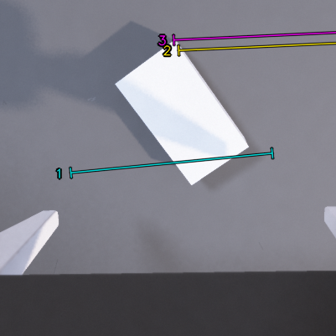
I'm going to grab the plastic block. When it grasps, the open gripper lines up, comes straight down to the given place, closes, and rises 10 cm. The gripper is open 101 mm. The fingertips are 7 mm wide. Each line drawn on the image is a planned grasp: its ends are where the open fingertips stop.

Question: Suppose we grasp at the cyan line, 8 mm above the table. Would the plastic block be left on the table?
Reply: Yes.
